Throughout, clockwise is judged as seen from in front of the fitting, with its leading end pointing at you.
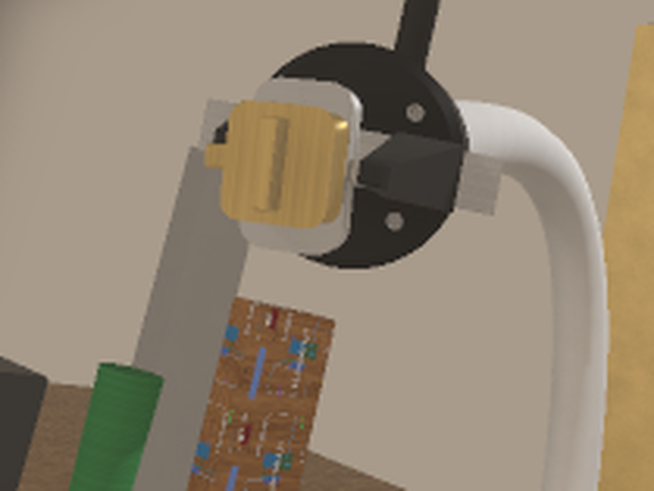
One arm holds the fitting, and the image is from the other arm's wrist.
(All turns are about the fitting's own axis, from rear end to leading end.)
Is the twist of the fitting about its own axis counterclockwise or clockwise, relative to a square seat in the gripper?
counterclockwise
